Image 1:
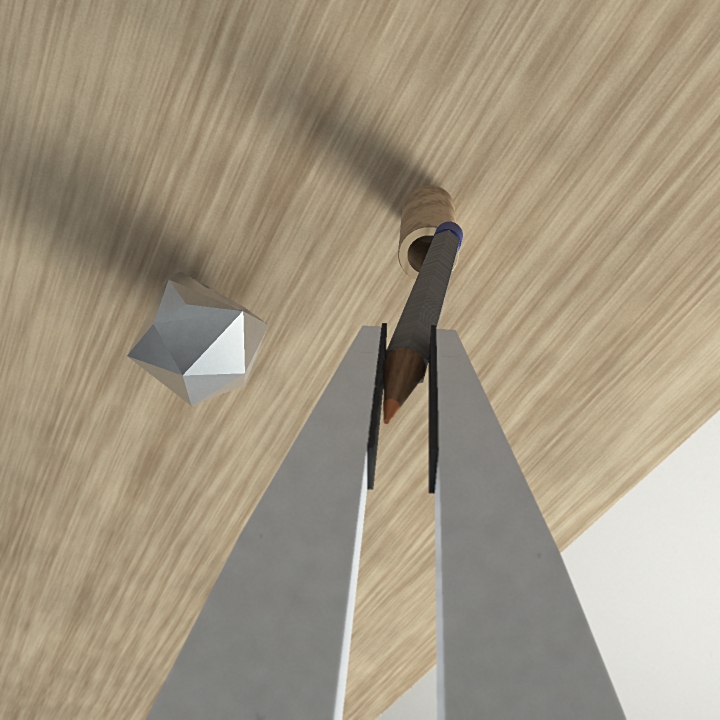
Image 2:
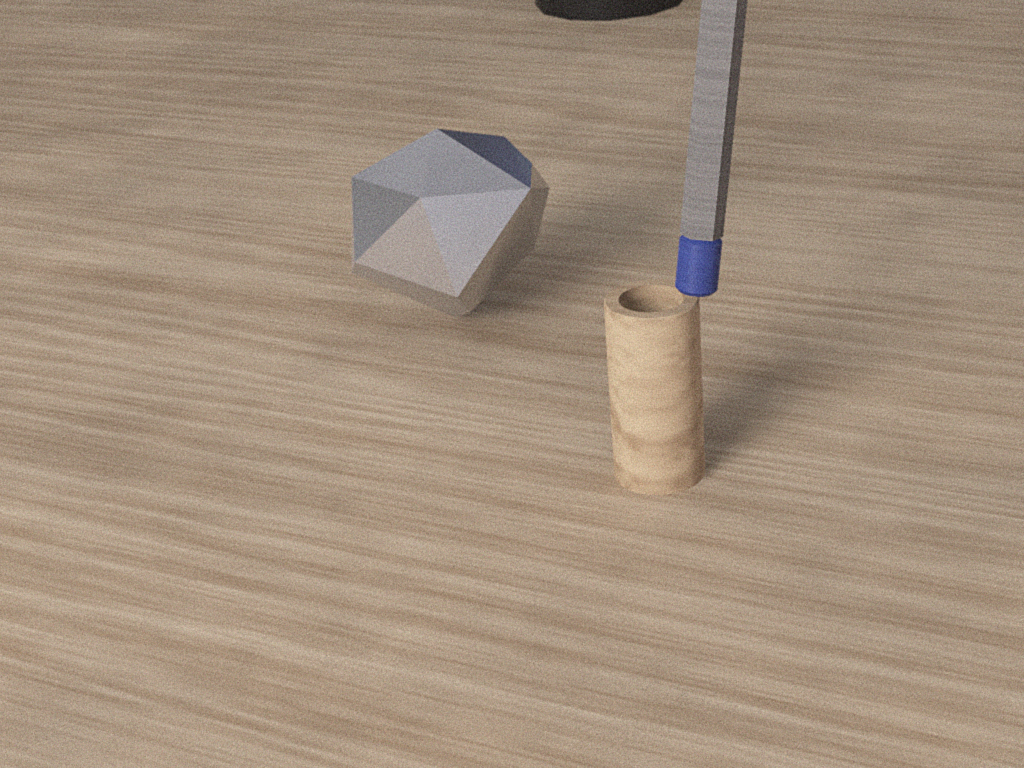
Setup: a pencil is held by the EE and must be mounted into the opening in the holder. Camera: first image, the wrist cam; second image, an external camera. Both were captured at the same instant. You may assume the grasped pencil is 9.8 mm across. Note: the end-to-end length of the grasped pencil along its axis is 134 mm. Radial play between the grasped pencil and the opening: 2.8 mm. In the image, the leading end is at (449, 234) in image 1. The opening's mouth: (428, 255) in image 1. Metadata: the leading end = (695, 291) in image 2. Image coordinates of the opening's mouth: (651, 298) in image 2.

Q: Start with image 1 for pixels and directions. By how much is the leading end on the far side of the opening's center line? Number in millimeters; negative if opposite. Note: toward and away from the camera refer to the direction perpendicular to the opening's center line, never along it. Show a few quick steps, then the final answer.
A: Image 1: leading end at (449, 234), opening at (428, 255)
Image 2: leading end at (695, 291), opening at (651, 298)
Let g be the gap along the axis, d the offset away from image 1's camera, and s the offset to the right in image 1
s ≈ 7.6 mm
In image 1 it looks -7.0 mm out along the axis: 0.4 g + 0.91 d - 0.04 s = -7.0
In image 2 it looks 1.0 mm out along the axis: 0.91 g - 0.08 d - 0.41 s = 1.0
Solving: g = 3.7 mm, d = -9.0 mm
=> -9.0
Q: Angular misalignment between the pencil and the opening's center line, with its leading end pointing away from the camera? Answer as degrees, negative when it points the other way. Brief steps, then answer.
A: If it were straight, the pencil would be seen about 22° from end-on
It's seen about 14° from end-on
Its tail end leans 22 - 14 = 8° nearer to the camera, so its leading end points further from the camera
=> 8
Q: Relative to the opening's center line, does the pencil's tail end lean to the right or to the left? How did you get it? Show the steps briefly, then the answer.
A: Leading end at (449, 234)
50 mm back along its center line: (435, 276)
If it were straight, that would be at (453, 300)
The difference has a component of 18.0 px to the left
At about 3.52 px/mm, that's 18.0 / 3.52 = 5.1 mm
Its tail end leans asin(5.1 / 50) = 6° that way, so its leading end points to the right
=> Left
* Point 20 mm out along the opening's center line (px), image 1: (428, 279)
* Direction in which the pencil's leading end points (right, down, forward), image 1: [0.20, -0.41, 0.89]
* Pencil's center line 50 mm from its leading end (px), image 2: (717, 73)
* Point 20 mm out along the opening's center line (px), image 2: (647, 218)
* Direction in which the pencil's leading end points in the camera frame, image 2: [-0.06, 0.94, 0.34]
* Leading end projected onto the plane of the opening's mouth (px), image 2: (696, 306)
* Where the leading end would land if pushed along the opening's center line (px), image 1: (448, 230)
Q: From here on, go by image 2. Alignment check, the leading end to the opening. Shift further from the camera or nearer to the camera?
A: Further
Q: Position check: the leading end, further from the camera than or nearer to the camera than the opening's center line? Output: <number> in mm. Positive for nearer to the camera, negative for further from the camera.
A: 5.7
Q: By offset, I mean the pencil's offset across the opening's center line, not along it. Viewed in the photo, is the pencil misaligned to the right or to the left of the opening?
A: Right
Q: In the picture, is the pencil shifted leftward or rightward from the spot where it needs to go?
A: It's shifted rightward.
